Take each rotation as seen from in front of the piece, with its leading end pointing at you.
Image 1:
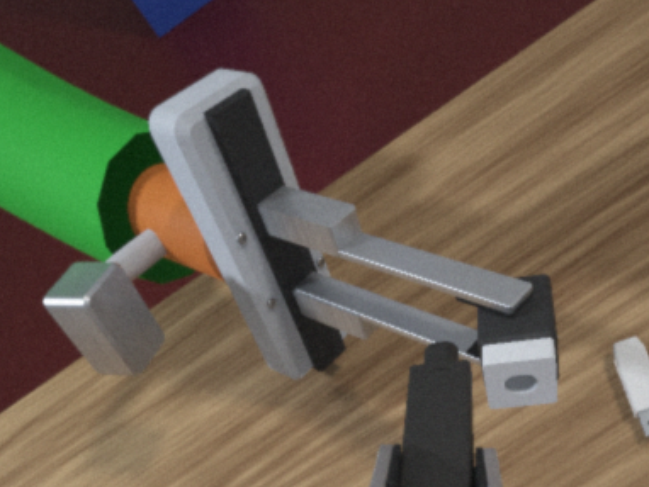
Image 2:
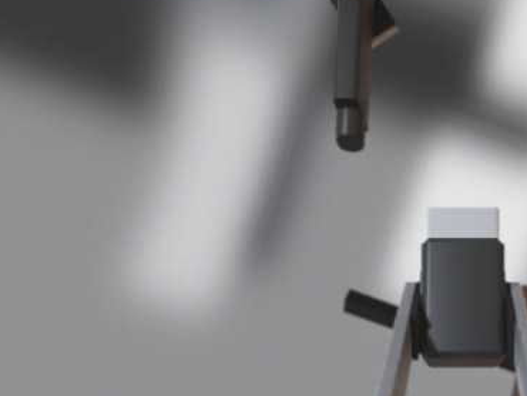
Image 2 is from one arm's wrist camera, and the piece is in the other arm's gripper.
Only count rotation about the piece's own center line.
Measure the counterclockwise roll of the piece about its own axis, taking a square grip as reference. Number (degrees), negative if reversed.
-10
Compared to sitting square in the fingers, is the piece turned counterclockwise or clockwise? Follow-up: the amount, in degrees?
clockwise, 10°
